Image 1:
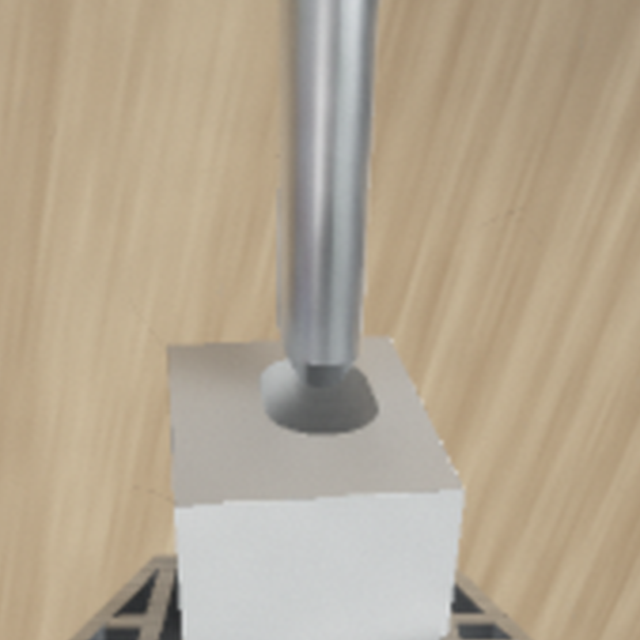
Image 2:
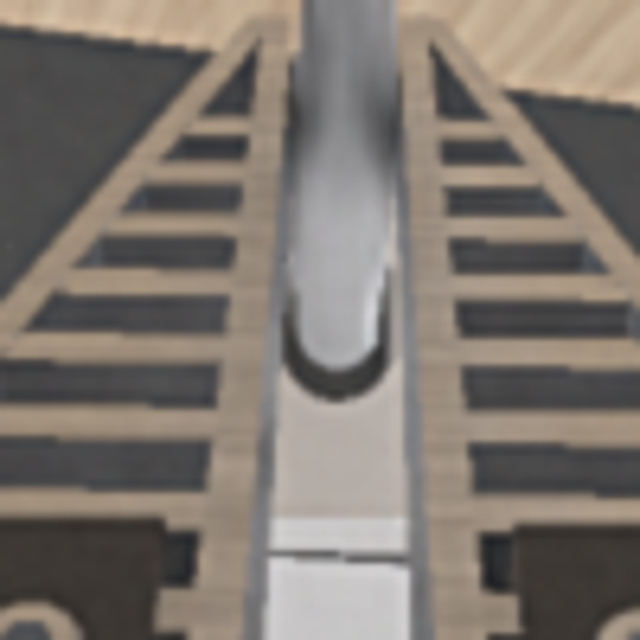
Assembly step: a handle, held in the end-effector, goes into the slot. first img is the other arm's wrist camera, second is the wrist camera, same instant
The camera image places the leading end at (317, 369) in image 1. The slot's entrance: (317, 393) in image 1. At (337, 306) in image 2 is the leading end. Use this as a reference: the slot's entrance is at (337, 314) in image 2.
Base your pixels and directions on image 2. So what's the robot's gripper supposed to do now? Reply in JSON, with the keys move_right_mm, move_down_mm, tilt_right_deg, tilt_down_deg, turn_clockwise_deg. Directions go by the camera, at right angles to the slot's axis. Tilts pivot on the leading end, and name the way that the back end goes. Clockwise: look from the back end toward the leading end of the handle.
{"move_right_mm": 0.0, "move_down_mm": 0.3, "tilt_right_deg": 0, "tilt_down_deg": 0, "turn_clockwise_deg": 0}
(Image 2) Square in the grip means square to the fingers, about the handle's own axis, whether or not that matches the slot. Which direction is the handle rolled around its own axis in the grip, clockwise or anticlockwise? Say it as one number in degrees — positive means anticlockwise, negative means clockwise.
0
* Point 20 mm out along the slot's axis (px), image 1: (321, 214)
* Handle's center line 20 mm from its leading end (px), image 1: (322, 185)
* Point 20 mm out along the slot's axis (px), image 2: (338, 271)
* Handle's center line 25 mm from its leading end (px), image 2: (339, 248)
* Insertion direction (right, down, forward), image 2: [-0.01, 0.42, 0.91]
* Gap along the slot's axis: 2.7 mm
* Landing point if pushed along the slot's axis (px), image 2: (337, 311)
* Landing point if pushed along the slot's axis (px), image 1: (316, 392)
